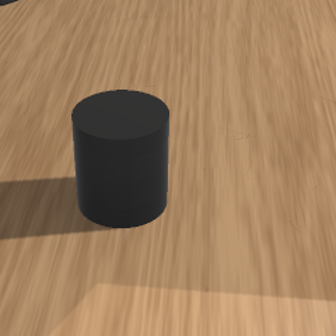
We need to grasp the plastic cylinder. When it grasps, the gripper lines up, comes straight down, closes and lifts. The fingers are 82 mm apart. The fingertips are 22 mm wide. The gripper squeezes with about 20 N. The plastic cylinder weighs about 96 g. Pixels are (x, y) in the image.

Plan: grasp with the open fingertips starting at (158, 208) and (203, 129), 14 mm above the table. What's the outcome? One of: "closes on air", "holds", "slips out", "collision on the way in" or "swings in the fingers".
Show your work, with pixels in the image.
Way in: a finger hits the plastic cylinder at (139, 137).
Answer: collision on the way in
